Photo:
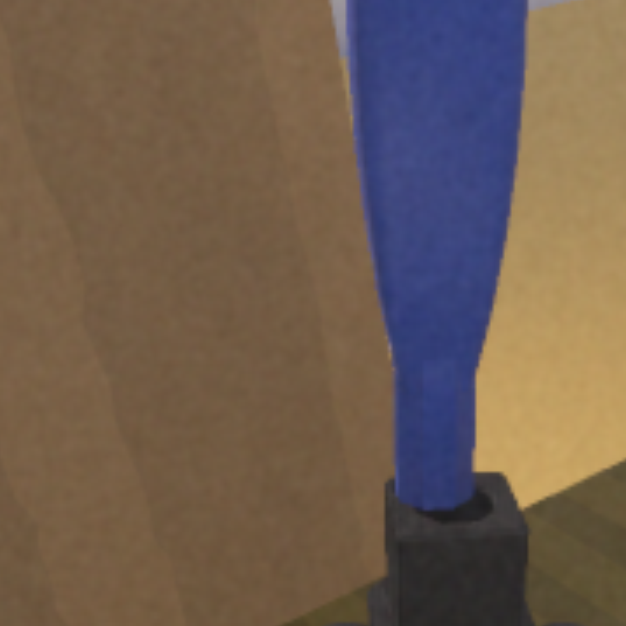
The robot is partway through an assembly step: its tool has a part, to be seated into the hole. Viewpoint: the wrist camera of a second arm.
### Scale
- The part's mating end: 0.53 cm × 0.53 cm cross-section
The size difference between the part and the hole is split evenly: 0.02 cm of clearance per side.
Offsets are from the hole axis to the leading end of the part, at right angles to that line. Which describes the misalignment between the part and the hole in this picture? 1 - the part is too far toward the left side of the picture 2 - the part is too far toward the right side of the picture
1
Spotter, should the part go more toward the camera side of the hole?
No
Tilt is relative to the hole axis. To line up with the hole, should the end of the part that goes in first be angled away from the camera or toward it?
away
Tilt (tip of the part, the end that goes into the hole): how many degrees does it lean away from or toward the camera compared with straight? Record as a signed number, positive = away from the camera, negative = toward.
-3°
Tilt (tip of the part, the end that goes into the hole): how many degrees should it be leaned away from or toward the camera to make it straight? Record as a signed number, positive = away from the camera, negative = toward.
3°
